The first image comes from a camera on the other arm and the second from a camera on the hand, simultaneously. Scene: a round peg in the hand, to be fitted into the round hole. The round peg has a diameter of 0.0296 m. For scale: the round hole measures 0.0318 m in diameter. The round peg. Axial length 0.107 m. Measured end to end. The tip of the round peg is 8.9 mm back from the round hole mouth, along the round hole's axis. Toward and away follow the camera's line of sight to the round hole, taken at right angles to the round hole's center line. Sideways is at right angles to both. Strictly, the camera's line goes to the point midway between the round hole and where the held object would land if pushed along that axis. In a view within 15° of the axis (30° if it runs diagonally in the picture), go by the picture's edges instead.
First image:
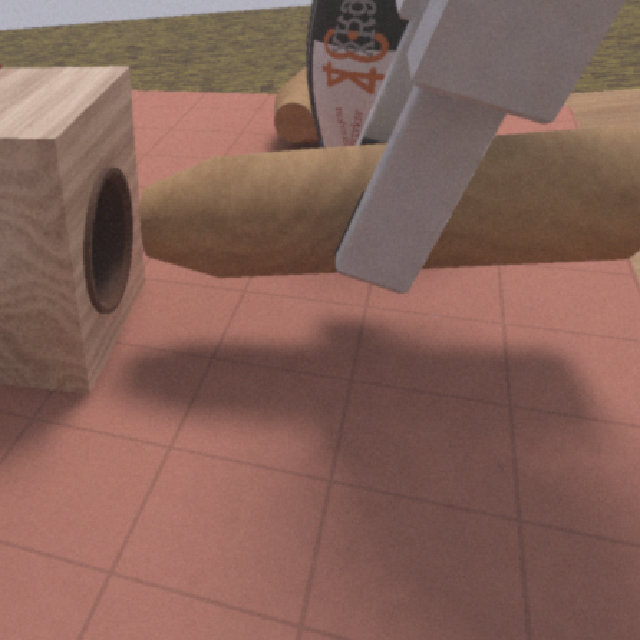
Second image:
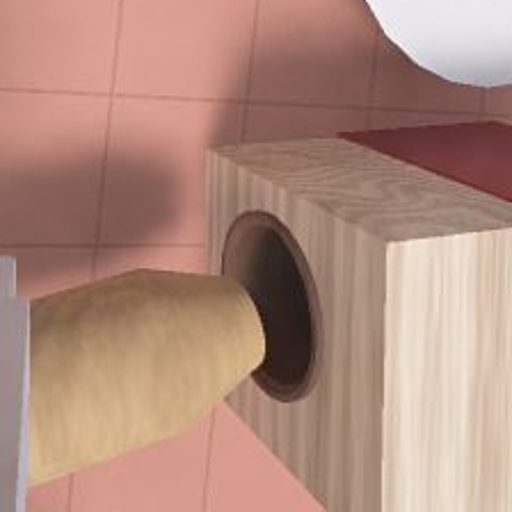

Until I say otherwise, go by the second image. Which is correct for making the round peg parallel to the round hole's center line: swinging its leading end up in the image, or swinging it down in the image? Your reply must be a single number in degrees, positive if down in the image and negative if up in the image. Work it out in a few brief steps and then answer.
Leading end at (240, 320)
30 mm back along its center line: (102, 365)
If it were straight, that would be at (98, 341)
The difference has a component of 25.2 px down in the image
At about 5.79 px/mm, that's 25.2 / 5.79 = 4.4 mm
Its tail end leans asin(4.4 / 30) = 8° that way, so its leading end points up in the image
Answer: 8
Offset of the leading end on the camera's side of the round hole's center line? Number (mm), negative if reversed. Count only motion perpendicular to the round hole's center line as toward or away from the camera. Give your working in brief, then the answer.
The second image: leading end at (240, 320), round hole at (264, 303)
The first image: leading end at (145, 222), round hole at (113, 241)
Let g be the gap along the axis, d the offset away from the second image's camera, and s the offset downward in the second image
s ≈ 2.5 mm
In the second image it looks 5.3 mm out along the axis: 0.88 g + 0.47 d = 5.3
In the first image it looks -5.2 mm across the axis (down is positive): 0.58 d - 0.82 s = -5.2
Solving: g = 8.9 mm, d = -5.4 mm
Answer: 5.4
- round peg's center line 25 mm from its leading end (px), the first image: (247, 216)
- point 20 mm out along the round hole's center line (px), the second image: (176, 315)
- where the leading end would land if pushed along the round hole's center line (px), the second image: (279, 314)
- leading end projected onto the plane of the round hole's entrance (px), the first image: (111, 220)
